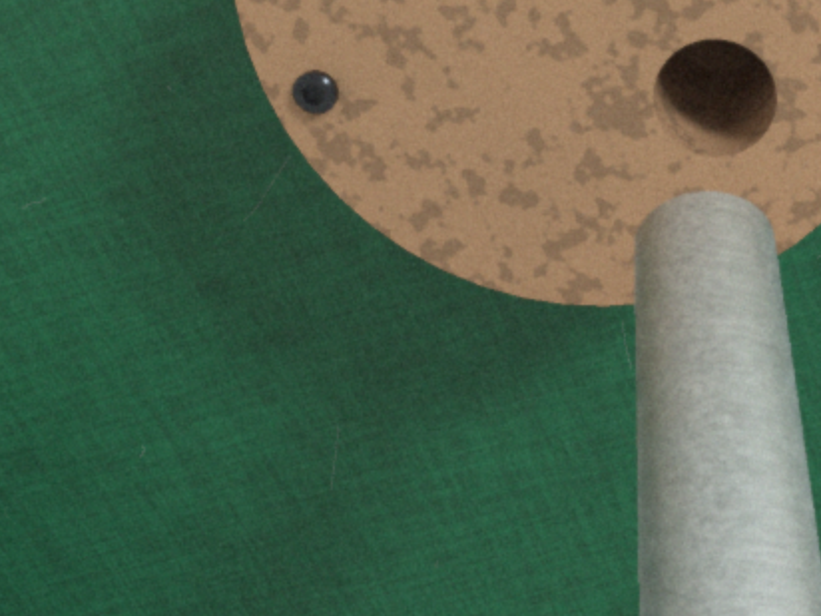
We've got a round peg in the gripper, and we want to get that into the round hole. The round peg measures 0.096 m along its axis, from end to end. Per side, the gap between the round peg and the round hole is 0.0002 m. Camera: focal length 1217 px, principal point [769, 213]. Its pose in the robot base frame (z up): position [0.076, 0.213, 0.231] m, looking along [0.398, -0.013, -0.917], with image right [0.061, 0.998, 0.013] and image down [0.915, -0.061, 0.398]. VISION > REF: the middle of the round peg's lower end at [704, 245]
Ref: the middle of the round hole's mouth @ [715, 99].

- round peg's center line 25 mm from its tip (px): [716, 388]
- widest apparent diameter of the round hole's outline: 124 px
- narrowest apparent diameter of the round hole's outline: 117 px
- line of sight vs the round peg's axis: 42.6 deg
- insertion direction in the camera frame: [-0.01, -0.40, 0.92]
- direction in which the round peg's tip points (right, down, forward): [-0.09, -0.66, 0.75]
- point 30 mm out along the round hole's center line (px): [708, 170]
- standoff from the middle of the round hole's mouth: 32 mm
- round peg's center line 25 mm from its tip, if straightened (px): [696, 337]
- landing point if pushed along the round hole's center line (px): [712, 159]

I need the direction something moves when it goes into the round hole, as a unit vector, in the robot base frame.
[0.00, 0.00, -1.00]

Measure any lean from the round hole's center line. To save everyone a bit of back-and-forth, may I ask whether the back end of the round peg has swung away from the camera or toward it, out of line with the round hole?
Away

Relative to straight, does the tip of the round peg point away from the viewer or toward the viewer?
toward

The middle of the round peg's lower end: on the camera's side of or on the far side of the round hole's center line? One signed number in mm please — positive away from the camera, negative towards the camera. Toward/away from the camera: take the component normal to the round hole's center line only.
10

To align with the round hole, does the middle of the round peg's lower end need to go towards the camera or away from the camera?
towards

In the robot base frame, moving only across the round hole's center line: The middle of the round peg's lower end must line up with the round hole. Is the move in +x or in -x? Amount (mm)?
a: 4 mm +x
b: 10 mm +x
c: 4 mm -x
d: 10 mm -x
d

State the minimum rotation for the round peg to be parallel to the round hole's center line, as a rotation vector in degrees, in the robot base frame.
[4, -18, 0]

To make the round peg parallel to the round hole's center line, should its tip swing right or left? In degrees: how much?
6.4 deg right

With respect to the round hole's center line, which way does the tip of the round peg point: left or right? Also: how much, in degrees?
6.4 deg left
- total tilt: 18.2 deg
